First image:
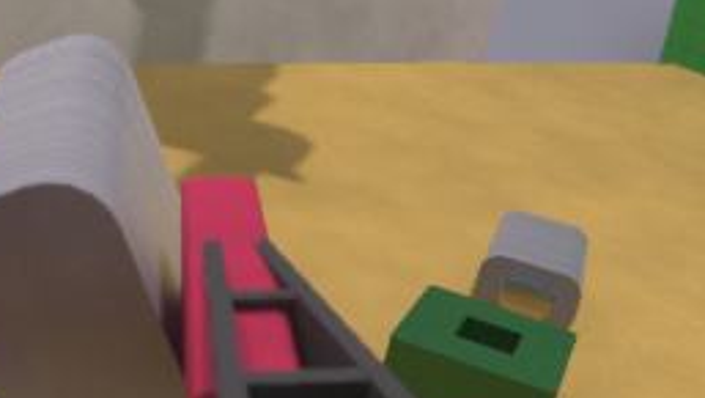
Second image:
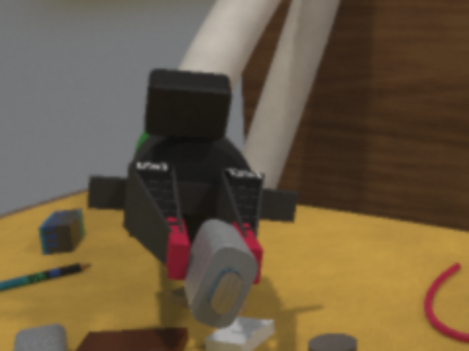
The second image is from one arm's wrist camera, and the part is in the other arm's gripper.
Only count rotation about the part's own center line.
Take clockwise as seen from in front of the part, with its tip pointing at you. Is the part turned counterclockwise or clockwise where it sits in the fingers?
Clockwise
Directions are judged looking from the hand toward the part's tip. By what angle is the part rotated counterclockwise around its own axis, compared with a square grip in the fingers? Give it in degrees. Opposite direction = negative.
19
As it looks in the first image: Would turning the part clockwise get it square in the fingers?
Yes
